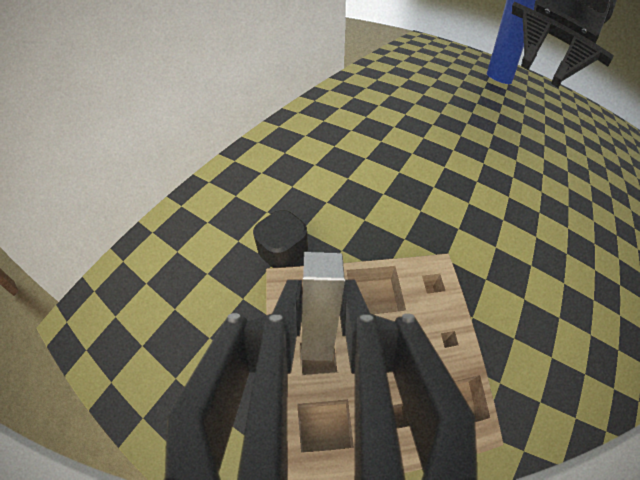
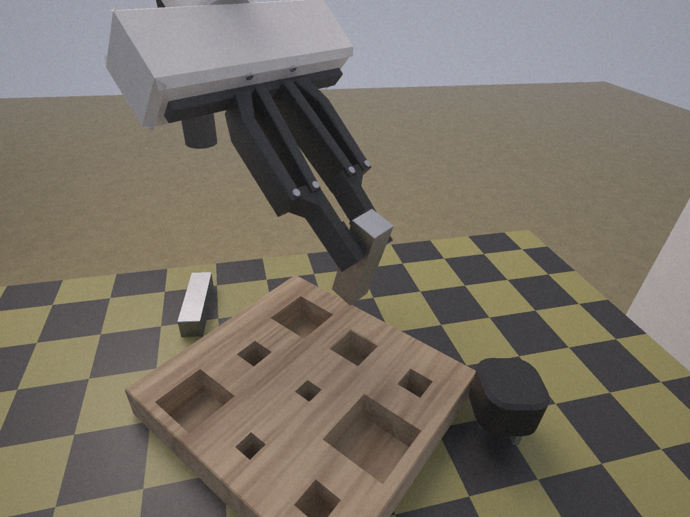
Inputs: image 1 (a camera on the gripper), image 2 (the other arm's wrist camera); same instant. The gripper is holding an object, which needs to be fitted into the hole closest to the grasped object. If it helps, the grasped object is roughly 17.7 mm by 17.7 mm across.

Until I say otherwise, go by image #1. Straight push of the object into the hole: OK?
No. Swing the object's top 4° left and 15° to the near side, pivoting on its leading end. Twist it 5° counterclockwise, as seen from its top. Shift the object 8.5 mm to the far side. Then push it straight in.
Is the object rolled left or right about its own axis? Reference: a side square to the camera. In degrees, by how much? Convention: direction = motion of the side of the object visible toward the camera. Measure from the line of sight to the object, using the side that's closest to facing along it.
Right, 4°
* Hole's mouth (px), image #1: [318, 356]
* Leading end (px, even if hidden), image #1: [316, 348]
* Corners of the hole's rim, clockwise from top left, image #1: [299, 342], [333, 339], [337, 371], [302, 374]
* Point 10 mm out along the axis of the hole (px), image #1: [318, 352]
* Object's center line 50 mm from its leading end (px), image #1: [321, 290]
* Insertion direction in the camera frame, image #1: [0.00, 0.62, 0.79]
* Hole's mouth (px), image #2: [354, 346]
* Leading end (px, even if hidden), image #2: [349, 291]
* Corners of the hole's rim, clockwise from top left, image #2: [330, 348], [350, 329], [378, 345], [358, 365]
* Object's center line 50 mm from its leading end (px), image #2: [366, 242]
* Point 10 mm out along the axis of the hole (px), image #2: [355, 337]
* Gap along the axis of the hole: 47.3 mm
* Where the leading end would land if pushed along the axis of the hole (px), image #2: [346, 340]
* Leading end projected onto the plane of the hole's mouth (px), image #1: [317, 368]
